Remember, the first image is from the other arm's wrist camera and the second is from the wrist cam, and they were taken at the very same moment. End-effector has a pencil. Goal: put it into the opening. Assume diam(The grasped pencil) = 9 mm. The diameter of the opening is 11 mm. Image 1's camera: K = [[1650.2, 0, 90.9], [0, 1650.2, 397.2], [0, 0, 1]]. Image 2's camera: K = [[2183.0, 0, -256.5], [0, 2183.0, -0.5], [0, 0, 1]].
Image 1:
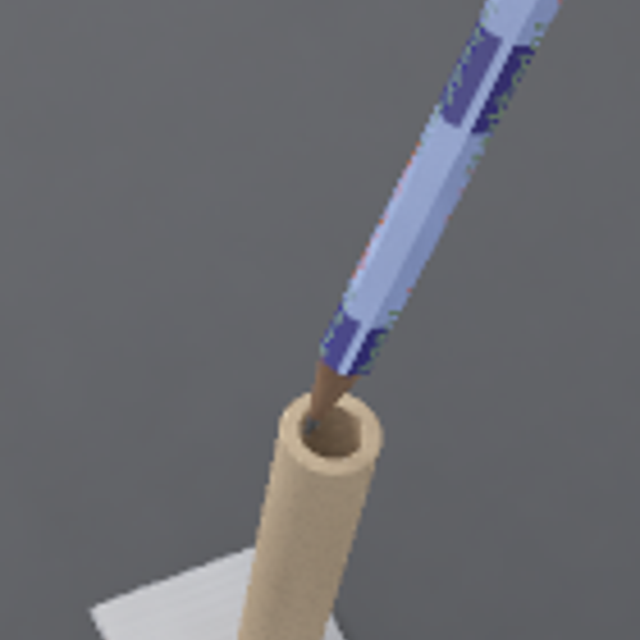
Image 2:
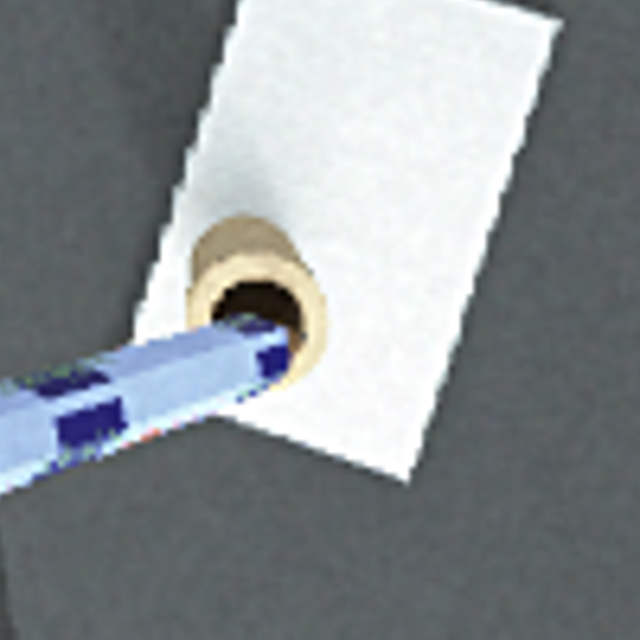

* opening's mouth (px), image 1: (331,430)
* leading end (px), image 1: (306,433)
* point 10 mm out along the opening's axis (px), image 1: (340,396)
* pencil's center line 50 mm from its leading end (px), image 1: (429,189)
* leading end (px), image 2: (304,336)
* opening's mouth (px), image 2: (257,323)
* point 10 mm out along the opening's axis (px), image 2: (259,332)
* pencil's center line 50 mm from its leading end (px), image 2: (136,392)
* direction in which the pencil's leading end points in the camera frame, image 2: [0.55, 0.02, 0.84]
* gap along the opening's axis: 2.8 mm
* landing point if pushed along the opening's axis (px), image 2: (303,334)
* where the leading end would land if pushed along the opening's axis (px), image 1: (304,443)
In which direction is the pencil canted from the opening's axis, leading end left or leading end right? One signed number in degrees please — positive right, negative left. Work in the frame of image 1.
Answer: -11
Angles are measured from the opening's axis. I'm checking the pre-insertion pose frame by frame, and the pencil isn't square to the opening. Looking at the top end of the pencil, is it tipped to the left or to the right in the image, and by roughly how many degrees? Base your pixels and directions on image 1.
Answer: To the right, about 11°
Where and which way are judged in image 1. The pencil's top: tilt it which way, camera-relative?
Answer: Toward the camera.
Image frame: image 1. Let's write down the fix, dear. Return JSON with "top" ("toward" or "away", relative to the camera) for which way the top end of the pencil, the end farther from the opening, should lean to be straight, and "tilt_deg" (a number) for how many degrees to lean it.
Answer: {"top": "toward", "tilt_deg": 19}
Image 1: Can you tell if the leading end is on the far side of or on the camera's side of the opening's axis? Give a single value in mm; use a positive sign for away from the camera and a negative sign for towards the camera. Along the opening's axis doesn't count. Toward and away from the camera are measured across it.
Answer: -3.8
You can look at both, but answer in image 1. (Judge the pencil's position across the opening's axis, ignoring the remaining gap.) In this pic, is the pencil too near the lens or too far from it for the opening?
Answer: Too near
